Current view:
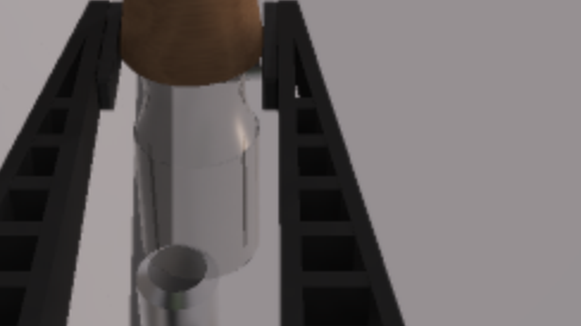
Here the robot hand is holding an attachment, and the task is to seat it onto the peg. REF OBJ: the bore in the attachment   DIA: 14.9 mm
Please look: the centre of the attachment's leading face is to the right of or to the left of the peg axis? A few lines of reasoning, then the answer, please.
Leading end at [201, 238], peg at [177, 268]
Gap along the axis ≈ 5.4 mm
Pushed straight on, it lands at [202, 259]
Its miss has a component of 25.7 px right
Scale that way ≈ 6.08 px/mm
Offset = 25.7 / 6.08 = 4.2 mm
Answer: Right
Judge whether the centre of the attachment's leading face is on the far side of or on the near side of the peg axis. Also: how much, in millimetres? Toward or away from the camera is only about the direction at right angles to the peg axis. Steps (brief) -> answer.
Leading end at [201, 238], peg at [177, 268]
Gap along the axis ≈ 5.4 mm
Pushed straight on, it lands at [202, 259]
Its miss has a component of 6.9 px to the far side
Scale that way ≈ 4.75 px/mm
Offset = 6.9 / 4.75 = 1.5 mm
Answer: Far side, 1.5 mm
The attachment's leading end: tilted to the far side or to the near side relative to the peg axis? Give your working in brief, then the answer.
Leading end at [201, 238]
30 mm back along its center line: [194, 91]
If it were straight, that would be at [194, 103]
The difference has a component of 12.9 px to the far side
At about 4.61 px/mm, that's 12.9 / 4.61 = 2.8 mm
Its back end leans asin(2.8 / 30) = 5° that way, so its leading end points to the near side
Answer: Near side
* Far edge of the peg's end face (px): [176, 245]
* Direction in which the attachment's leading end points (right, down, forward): [0.00, 0.82, 0.57]
